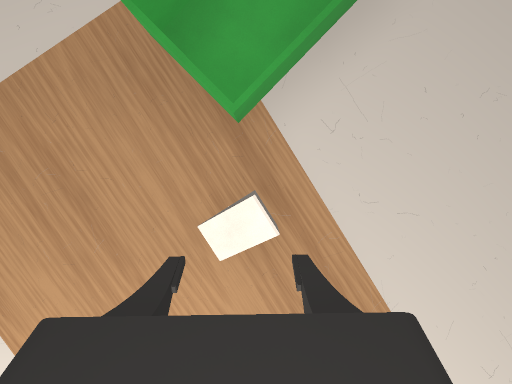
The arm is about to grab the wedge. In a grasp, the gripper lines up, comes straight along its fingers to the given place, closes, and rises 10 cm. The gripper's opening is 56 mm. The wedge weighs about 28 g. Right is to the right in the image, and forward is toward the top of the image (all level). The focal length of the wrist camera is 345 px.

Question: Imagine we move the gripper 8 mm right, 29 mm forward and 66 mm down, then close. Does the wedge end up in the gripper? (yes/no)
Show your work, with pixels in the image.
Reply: Open fingertips: [214, 191] and [293, 190]
Their height above the table: 21 mm
Way in: clear.
The fingers overlap it by 13 mm from their tips.
They meet a corner or a slope.
That's too steep for friction to hold.
Answer: no
